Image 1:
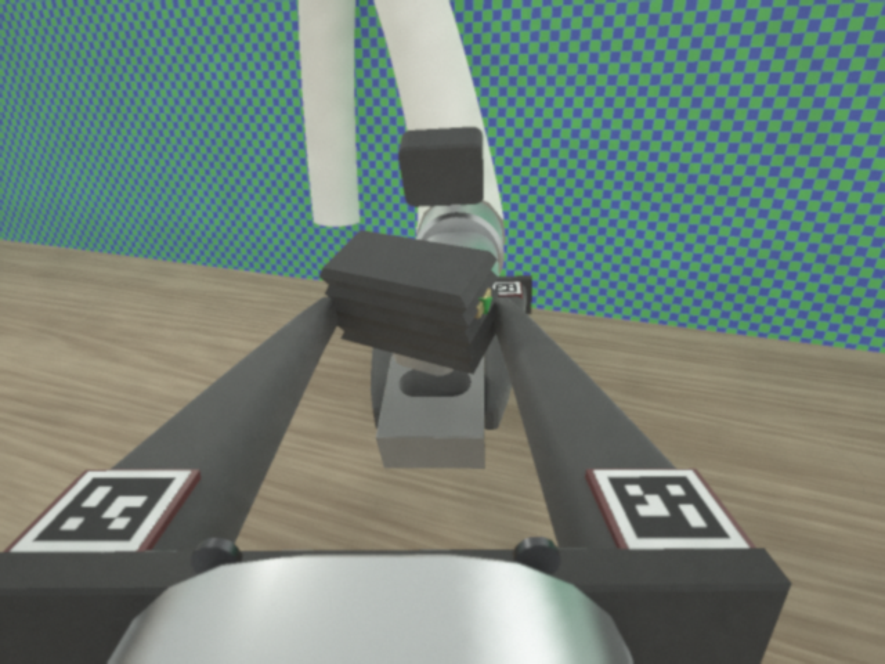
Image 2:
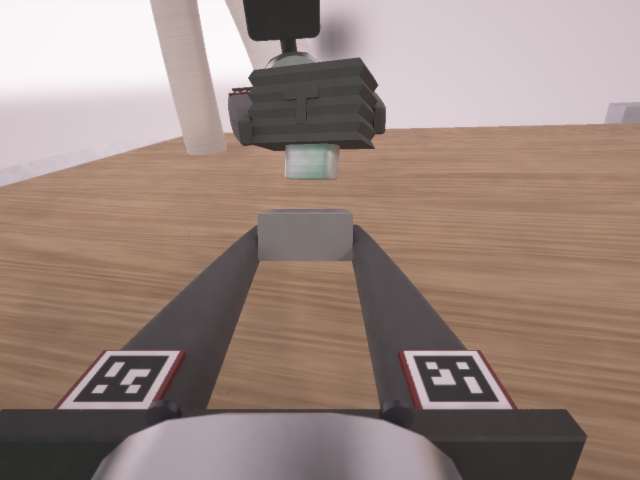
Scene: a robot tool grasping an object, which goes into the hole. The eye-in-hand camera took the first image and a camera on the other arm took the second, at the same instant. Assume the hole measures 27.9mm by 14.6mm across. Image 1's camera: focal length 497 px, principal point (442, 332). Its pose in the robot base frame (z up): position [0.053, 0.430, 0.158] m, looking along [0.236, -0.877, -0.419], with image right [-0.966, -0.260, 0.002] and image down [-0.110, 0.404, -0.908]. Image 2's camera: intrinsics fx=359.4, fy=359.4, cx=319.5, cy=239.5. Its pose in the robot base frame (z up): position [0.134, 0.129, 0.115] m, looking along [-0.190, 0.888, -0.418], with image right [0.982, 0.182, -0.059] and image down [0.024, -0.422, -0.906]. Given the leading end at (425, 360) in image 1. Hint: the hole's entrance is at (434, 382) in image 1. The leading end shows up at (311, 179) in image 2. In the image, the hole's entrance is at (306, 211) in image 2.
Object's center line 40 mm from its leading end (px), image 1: (407, 270)
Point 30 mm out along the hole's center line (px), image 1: (426, 323)
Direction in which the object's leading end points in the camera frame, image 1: [0.11, 0.73, 0.68]
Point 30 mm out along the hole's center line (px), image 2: (305, 140)
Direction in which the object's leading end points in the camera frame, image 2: [-0.03, 0.99, 0.11]
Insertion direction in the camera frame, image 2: [0.00, 0.99, 0.12]
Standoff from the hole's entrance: 13.8 mm
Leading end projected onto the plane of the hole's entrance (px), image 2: (311, 210)
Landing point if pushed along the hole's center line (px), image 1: (428, 385)
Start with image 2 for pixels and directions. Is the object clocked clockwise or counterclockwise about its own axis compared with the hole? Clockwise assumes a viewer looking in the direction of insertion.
Clockwise
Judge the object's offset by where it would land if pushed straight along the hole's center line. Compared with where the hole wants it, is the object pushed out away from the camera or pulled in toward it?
Pushed out
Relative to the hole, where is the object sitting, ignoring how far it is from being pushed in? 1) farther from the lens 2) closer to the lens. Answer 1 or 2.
1
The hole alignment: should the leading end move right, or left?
Left
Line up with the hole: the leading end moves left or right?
Left
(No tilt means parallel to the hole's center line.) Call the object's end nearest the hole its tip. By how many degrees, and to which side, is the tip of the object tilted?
2° to the left
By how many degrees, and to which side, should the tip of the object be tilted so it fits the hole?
2° to the right
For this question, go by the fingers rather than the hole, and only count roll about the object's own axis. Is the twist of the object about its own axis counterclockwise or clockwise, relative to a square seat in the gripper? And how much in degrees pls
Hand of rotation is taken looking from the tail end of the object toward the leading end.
Clockwise, 26°
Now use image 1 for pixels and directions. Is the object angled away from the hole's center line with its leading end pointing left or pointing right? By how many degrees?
Right, 2°
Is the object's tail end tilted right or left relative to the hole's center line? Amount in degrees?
Left, 2°
